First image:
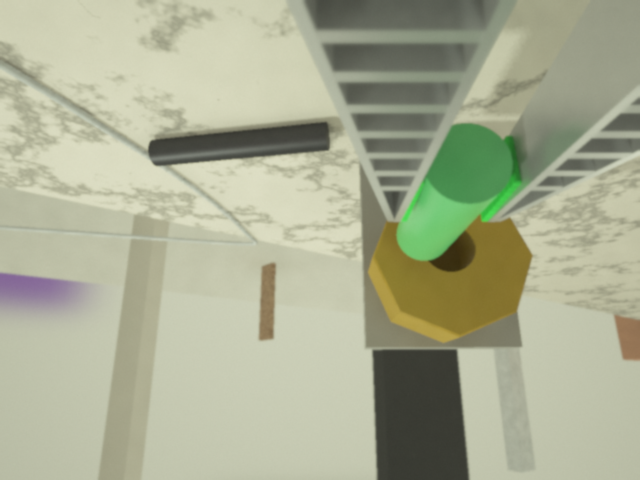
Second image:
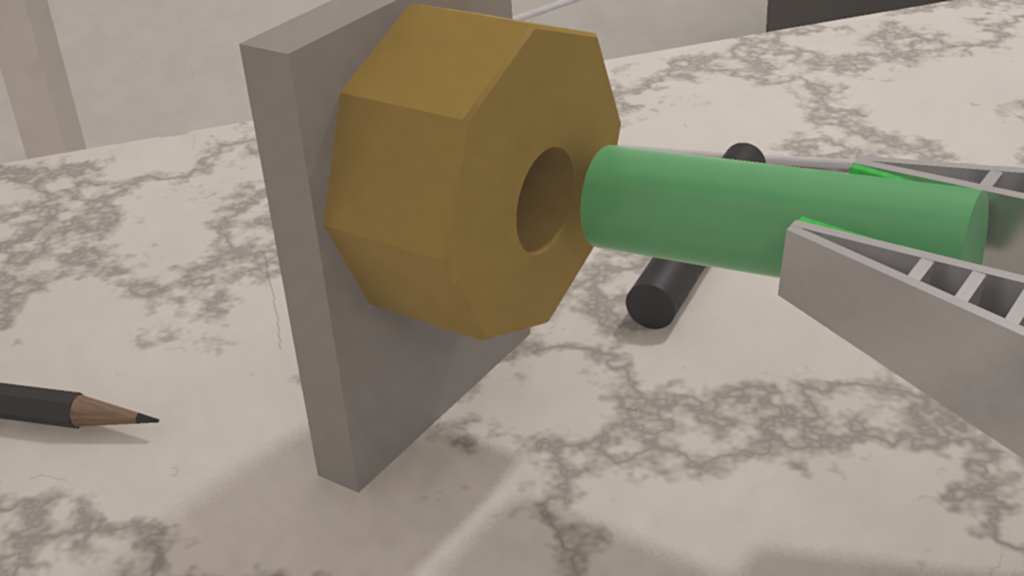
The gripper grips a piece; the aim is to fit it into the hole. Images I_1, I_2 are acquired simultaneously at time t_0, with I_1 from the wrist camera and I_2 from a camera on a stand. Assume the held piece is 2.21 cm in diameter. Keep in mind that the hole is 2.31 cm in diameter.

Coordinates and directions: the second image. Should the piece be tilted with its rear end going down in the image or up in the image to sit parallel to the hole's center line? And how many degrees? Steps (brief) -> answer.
Tip at [605, 196]
50 mm back along its center line: [834, 229]
If it were straight, that would be at [830, 251]
The difference has a component of 22.2 px up in the image
At about 5.18 px/mm, that's 22.2 / 5.18 = 4.3 mm
Its rear end leans asin(4.3 / 50) = 5° that way, so its tip points down in the image
Final answer: 5 degrees down
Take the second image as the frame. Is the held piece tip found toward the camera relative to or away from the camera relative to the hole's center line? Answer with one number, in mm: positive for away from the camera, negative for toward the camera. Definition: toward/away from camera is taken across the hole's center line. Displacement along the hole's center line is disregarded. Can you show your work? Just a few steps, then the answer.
The second image: tip at [605, 196], hole at [546, 201]
The first image: tip at [423, 234], hole at [449, 246]
Let g be the gap along the axis, d the offset away from the second image's camera, and s the offset downward in the second image
s ≈ -3.9 mm
In the second image it looks 12.0 mm out along the axis: 0.88 g + 0.48 d = 12.0
In the first image it looks -11.2 mm across the axis (right is positive): -0.98 d - 0.18 s = -11.2
Solving: g = 7.0 mm, d = 12.1 mm
Final answer: 12.1
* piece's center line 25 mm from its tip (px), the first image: [433, 218]
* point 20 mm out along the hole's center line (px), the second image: [631, 222]
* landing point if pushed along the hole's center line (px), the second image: [576, 189]
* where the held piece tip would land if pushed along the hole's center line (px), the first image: [420, 239]
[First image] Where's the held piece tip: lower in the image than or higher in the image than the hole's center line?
higher
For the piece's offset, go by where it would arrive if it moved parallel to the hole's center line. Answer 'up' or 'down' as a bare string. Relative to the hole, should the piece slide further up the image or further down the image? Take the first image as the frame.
down
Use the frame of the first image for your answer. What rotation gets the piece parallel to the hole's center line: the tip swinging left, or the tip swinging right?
left
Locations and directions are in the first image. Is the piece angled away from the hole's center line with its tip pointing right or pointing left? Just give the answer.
right
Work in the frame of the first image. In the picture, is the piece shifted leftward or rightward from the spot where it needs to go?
It's shifted leftward.
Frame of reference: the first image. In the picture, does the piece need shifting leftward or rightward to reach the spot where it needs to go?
It needs shifting rightward.
